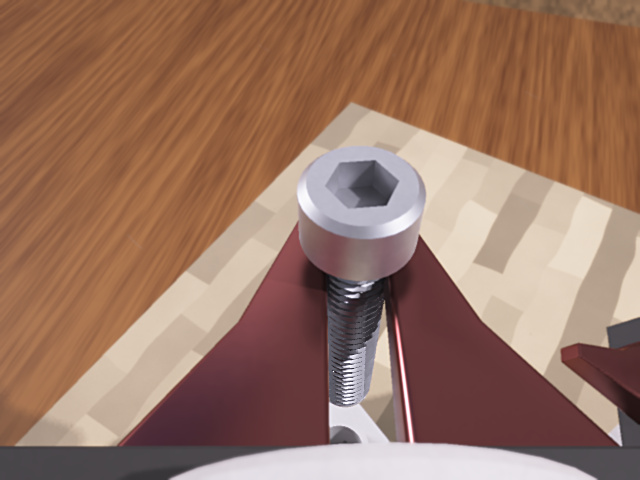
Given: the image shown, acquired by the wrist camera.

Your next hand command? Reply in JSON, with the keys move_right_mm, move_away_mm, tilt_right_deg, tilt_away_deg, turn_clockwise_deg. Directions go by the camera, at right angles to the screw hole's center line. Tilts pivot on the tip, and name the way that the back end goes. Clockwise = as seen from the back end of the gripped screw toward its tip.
{"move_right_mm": 0.3, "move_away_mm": -0.3, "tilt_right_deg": 0, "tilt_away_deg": 0, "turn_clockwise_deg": 0}
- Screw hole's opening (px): (339, 448)
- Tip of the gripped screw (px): (344, 384)
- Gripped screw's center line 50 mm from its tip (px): (356, 248)
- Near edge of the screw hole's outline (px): (337, 472)
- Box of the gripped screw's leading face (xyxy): [319, 361, 369, 408]
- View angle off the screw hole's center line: 20°
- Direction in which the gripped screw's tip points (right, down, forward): [0.00, 0.64, 0.77]
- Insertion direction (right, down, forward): [0.00, 0.64, 0.77]
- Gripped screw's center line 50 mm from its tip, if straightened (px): (356, 247)
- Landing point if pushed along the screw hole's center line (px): (338, 447)
